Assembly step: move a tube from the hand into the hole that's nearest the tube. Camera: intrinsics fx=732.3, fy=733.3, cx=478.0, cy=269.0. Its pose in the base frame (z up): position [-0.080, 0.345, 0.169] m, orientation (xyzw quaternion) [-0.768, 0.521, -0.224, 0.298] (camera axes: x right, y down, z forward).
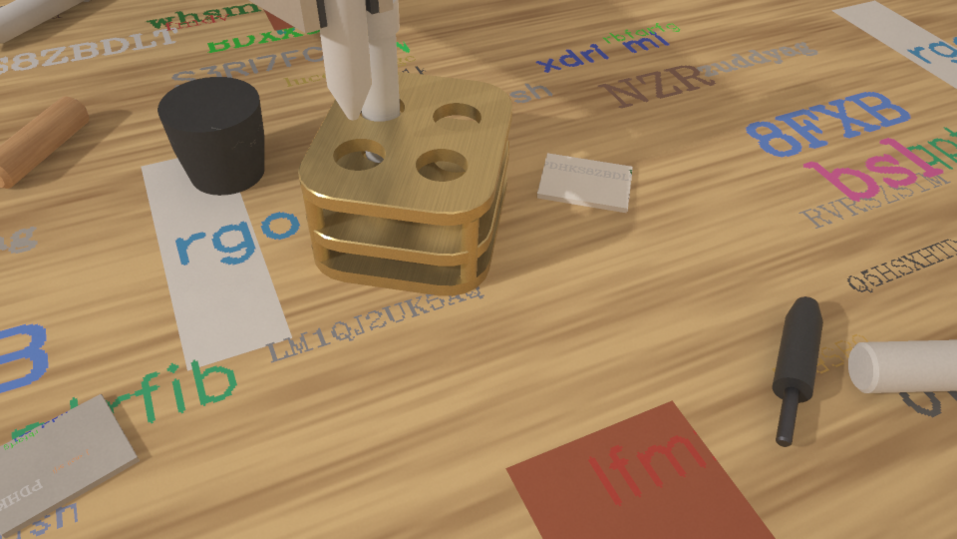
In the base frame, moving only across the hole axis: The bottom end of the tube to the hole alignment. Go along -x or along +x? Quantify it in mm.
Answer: 1 mm -x

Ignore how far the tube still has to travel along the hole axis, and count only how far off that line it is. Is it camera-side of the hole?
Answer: No.

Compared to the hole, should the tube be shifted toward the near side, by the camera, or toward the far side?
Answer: Toward the near side, 1 mm.

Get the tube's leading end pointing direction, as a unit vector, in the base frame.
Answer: [0.00, 0.00, -1.00]

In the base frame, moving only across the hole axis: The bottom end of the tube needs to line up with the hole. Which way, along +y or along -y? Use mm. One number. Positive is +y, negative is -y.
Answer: -1

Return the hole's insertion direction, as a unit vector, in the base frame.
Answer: [0.00, 0.00, -1.00]

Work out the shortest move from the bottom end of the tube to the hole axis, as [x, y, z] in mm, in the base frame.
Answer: [-0.9, -1.3, 0.0]

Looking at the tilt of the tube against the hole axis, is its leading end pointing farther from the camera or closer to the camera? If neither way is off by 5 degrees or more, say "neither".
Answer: neither

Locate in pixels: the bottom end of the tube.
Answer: (353, 117)

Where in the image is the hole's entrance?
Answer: (359, 154)

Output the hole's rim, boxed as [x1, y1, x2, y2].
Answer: [333, 138, 385, 170]

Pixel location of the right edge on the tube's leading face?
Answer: (358, 116)

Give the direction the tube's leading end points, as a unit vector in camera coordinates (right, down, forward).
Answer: [-0.03, 0.69, 0.72]

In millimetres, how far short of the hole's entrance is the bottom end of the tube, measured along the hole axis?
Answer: 12 mm

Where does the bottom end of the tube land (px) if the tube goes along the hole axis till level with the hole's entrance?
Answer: (356, 151)
